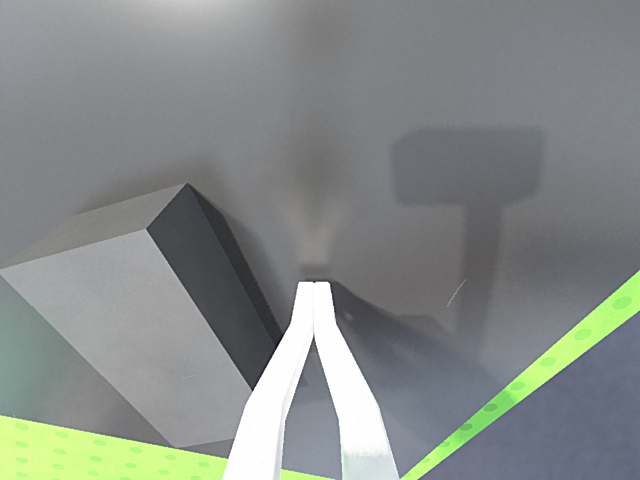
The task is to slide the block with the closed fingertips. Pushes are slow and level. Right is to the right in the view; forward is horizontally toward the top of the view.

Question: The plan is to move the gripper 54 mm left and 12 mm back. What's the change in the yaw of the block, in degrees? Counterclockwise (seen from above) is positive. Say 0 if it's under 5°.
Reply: 0

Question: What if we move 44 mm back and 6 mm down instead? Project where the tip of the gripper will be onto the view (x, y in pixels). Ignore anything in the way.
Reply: (314, 339)

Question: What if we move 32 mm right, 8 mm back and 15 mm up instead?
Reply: (379, 321)

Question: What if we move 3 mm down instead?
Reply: (314, 285)

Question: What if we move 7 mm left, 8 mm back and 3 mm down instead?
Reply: (301, 297)

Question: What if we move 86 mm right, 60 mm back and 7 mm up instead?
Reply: (461, 376)

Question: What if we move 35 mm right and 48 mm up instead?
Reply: (403, 370)
